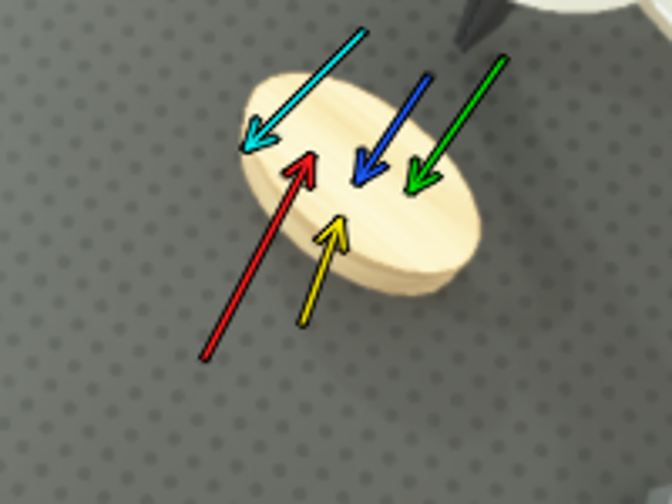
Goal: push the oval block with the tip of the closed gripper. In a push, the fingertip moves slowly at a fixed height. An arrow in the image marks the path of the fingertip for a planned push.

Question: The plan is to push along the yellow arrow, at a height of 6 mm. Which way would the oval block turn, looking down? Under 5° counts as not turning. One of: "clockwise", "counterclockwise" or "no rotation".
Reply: no rotation

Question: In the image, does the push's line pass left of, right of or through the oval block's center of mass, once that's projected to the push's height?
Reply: Through it

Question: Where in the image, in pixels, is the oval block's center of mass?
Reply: [354, 186]

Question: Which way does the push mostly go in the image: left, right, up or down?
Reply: up
